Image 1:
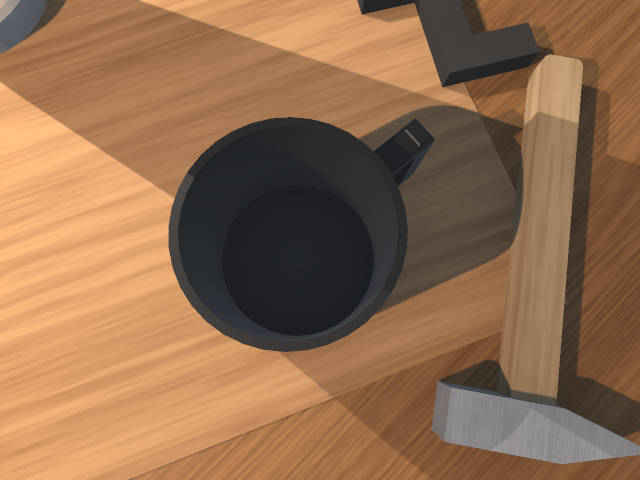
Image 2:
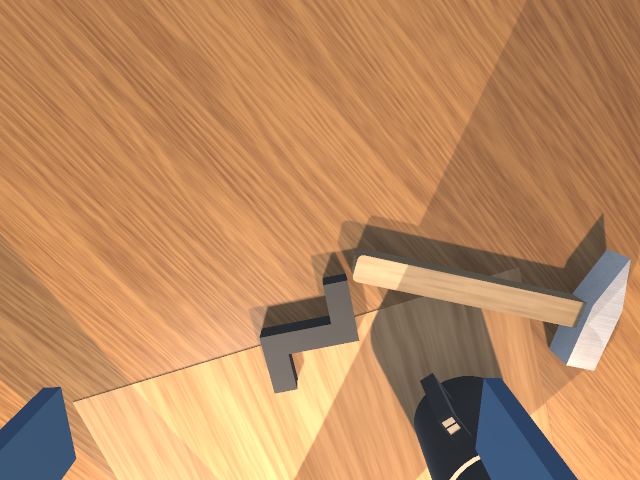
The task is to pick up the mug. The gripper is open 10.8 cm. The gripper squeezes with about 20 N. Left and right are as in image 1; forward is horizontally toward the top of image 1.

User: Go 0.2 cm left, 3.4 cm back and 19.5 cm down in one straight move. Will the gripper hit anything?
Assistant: No.
